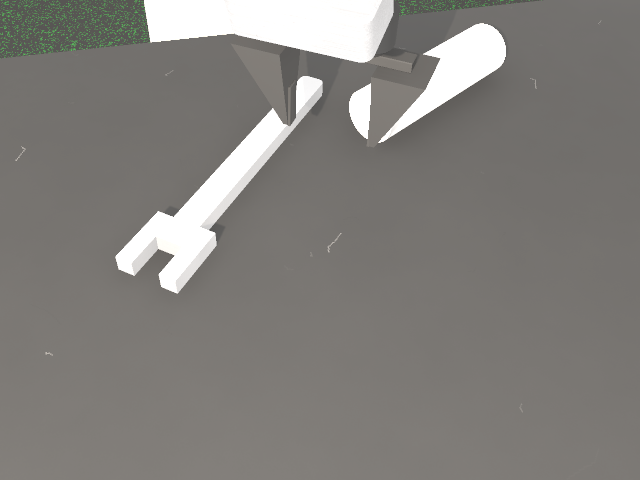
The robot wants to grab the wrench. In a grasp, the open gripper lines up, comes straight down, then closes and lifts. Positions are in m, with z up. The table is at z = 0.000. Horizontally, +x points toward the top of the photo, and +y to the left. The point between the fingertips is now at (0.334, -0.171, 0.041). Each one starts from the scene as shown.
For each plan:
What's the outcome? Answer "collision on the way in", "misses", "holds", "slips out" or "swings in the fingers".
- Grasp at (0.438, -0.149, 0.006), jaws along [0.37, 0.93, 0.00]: swings in the fingers
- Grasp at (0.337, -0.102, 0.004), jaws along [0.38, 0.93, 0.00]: holds
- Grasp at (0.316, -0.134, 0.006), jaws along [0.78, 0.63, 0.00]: collision on the way in
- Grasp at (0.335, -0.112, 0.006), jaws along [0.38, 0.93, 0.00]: holds
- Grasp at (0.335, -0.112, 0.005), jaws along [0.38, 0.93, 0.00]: holds
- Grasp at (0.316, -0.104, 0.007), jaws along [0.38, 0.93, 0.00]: holds
